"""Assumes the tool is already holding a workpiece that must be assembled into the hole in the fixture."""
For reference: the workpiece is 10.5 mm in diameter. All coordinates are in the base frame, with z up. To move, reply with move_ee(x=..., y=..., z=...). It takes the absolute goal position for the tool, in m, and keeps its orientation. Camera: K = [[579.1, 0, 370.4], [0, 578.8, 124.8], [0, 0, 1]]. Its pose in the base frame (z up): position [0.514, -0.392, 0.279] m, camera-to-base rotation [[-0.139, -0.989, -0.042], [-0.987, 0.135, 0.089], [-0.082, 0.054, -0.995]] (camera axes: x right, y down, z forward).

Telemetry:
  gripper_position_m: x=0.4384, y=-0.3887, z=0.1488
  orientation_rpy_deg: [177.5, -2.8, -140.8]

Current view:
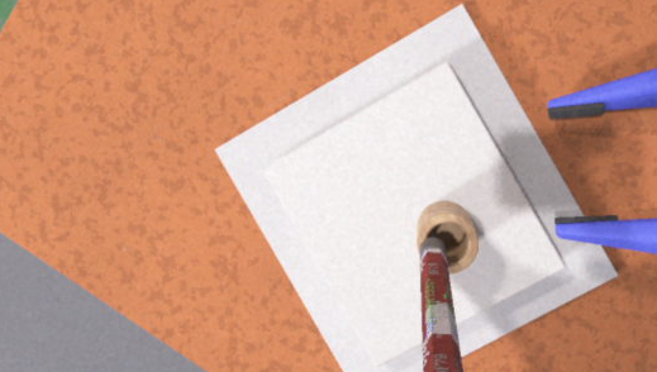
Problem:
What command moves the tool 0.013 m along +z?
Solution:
move_ee(x=0.4384, y=-0.3887, z=0.1618)
